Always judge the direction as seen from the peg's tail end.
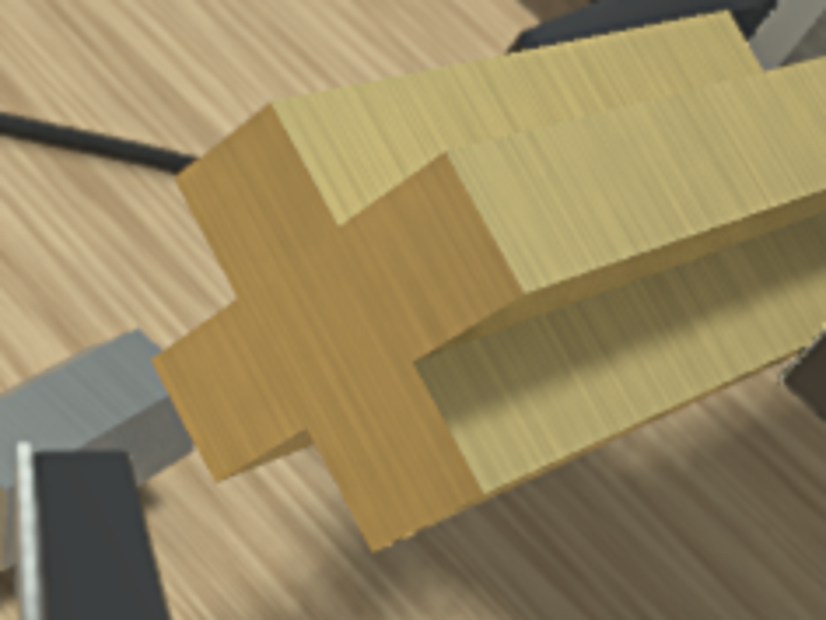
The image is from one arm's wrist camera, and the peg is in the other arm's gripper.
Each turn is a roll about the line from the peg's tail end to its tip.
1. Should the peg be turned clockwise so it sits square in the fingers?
Yes
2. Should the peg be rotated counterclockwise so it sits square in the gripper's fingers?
No
